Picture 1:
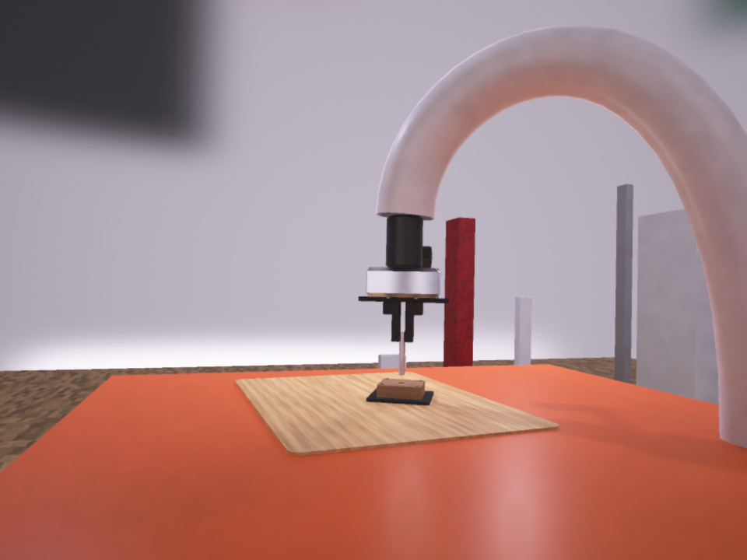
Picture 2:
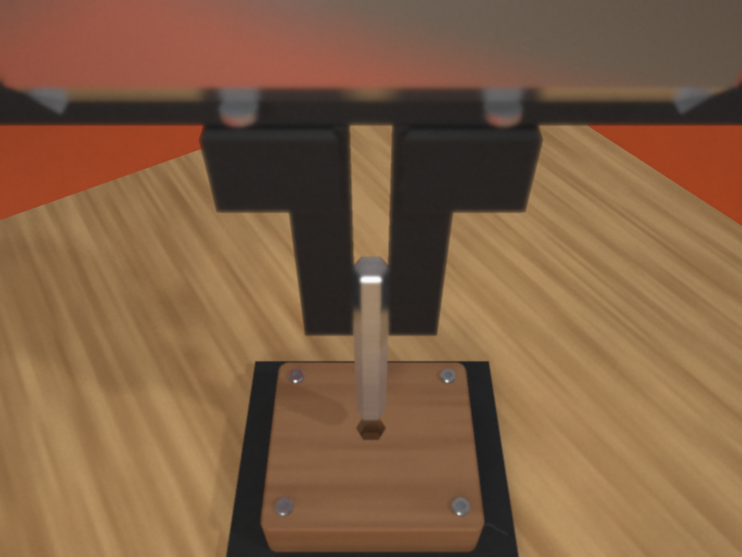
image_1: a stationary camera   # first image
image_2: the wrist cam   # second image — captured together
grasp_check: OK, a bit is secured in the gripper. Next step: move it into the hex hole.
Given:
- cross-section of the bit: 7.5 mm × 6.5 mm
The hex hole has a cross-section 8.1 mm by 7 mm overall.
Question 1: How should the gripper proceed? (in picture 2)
It's lined up and straight, so slide it straight in.
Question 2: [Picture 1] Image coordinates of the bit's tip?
[401, 374]
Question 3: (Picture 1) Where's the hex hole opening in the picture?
[401, 382]
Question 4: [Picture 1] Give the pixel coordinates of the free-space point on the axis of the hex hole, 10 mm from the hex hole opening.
[401, 374]
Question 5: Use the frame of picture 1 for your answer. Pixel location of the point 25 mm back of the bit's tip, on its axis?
[402, 354]
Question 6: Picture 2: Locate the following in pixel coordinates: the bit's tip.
[370, 409]
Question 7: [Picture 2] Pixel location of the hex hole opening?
[370, 428]
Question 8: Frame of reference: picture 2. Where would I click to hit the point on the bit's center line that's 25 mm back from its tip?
[370, 352]
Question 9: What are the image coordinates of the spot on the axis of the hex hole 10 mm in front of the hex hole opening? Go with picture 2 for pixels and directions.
[370, 408]
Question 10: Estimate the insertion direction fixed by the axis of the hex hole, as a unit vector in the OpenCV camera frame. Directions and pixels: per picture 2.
[0.00, 0.67, 0.74]
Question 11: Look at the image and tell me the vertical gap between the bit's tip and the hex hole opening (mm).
10
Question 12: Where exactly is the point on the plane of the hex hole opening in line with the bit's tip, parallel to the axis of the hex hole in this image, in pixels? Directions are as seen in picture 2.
[370, 428]
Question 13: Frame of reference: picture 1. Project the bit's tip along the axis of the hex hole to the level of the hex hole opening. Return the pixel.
[401, 382]
